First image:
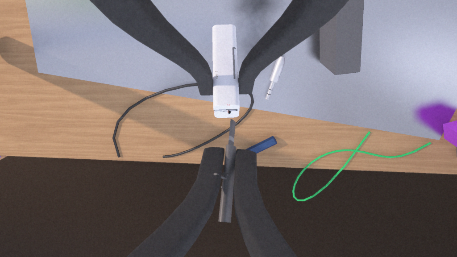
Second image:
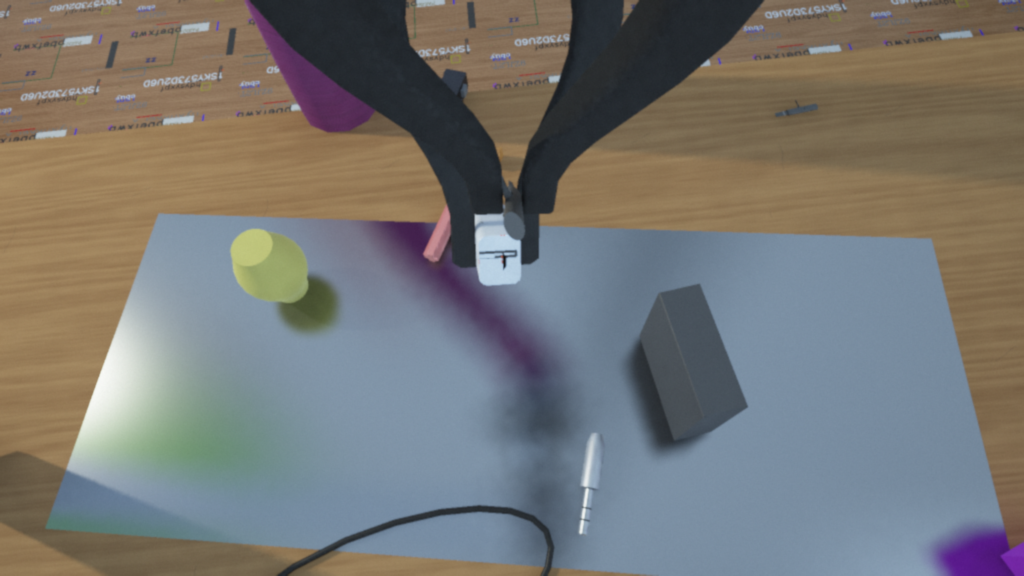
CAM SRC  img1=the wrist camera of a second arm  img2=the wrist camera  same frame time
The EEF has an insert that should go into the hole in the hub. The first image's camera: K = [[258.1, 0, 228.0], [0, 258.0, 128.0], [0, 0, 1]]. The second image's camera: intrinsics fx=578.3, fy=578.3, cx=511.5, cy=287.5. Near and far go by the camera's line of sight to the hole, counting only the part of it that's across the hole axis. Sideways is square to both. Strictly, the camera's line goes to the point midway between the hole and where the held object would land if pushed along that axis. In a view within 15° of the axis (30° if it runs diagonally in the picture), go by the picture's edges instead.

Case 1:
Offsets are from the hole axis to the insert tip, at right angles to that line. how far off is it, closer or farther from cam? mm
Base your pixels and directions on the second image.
closer, 23.4 mm
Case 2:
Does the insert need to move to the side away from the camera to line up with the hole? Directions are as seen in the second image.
Yes
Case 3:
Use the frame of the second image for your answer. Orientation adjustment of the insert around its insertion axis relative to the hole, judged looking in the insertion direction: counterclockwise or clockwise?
clockwise
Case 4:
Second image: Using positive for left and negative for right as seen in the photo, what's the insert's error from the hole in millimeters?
-10.4 mm
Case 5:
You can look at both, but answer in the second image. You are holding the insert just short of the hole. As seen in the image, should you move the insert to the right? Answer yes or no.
No
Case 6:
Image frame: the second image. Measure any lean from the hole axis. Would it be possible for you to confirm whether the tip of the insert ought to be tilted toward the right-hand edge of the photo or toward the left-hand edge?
It ought to be tilted toward the left-hand edge.
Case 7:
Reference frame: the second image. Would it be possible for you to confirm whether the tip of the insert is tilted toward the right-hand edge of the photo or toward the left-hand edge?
It is tilted toward the right-hand edge.
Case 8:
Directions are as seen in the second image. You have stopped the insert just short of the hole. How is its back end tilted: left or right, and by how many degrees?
Left, 6.3°
